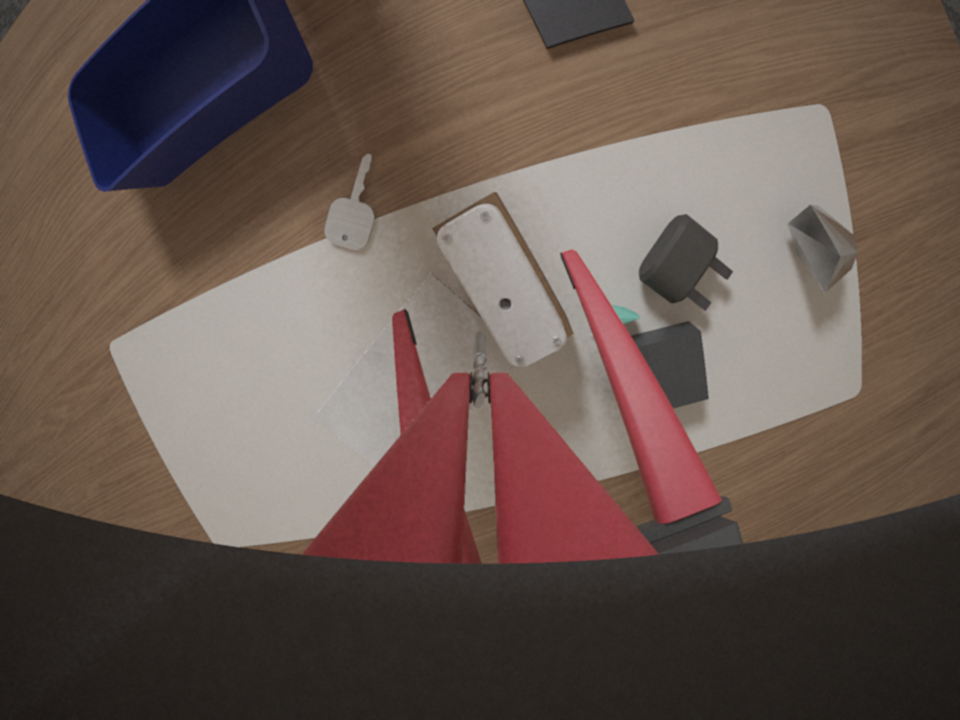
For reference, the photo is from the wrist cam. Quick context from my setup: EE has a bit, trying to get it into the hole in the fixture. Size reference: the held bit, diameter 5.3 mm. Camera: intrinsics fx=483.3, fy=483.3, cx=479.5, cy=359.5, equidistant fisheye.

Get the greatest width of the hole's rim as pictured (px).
13 px
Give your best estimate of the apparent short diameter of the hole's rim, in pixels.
12 px
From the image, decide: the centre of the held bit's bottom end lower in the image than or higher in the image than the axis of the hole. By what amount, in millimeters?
Lower, 13.4 mm
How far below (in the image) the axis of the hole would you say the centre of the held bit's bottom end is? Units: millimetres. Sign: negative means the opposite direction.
13.4
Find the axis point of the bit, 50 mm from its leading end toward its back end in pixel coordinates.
[480, 372]
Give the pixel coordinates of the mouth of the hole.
[505, 304]
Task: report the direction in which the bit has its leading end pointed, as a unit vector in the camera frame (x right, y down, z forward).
[0.00, -0.29, 0.96]
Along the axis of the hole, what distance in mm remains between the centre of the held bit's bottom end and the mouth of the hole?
Can't tell exactly when looking along the axis: probably 0 to 14 mm. A look from the side would settle it.
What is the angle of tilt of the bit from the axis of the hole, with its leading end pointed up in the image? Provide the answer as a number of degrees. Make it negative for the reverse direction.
-3
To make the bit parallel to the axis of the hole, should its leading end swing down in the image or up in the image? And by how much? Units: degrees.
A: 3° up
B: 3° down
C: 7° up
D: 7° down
A
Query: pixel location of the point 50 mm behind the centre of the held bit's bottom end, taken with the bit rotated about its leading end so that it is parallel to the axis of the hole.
[469, 378]
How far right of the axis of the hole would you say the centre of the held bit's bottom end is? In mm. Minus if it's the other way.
-11.0
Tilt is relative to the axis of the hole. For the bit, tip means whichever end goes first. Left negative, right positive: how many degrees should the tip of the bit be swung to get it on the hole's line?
4°
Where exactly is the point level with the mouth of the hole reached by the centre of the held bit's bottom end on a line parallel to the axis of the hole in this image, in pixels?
[481, 332]
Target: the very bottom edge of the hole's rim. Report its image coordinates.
[505, 310]
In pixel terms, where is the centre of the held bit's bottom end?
[480, 337]
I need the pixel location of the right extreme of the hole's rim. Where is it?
[511, 304]
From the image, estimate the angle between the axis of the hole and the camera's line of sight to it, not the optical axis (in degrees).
13°
